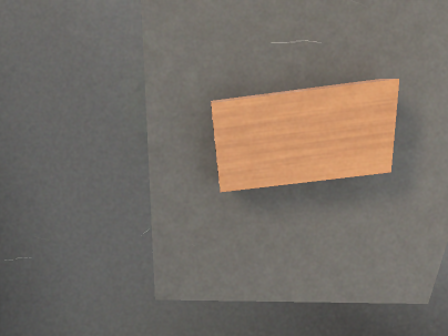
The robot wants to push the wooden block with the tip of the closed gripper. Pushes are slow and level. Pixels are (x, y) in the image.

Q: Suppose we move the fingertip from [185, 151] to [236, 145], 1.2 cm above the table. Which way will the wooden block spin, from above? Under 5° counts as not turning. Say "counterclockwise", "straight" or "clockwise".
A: straight
